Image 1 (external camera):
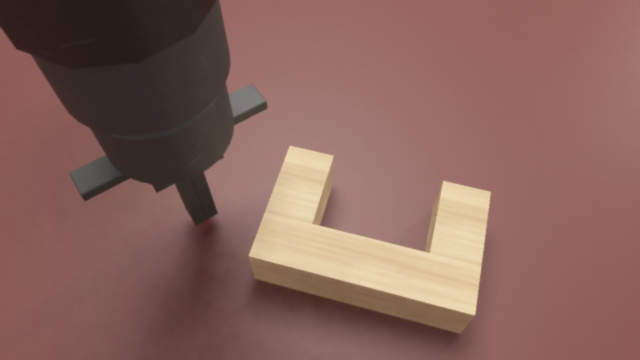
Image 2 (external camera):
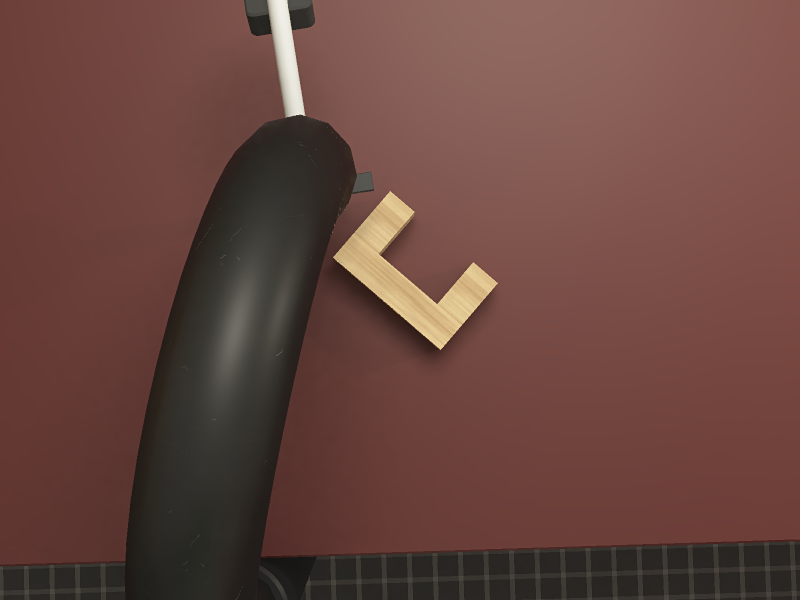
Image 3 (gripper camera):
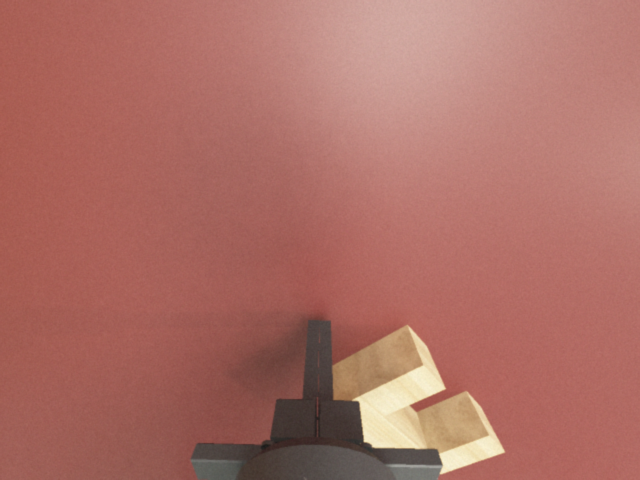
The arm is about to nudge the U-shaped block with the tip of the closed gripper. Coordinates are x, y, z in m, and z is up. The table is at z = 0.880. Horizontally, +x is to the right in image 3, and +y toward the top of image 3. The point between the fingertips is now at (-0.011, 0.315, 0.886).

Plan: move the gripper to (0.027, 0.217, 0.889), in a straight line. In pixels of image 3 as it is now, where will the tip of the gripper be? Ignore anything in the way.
(367, 422)

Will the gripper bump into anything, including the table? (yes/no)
yes

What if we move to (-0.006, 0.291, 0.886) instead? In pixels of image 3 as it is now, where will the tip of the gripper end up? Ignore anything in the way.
(326, 352)
